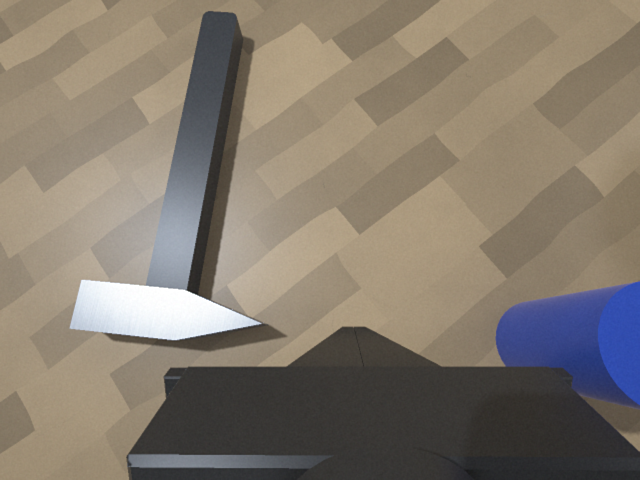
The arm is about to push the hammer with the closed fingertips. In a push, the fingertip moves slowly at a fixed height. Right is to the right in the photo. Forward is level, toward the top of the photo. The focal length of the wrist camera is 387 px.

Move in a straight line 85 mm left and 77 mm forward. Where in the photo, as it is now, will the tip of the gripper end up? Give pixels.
[174, 169]

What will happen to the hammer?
It slides, and turns counterclockwise by about 20° (seen from above).
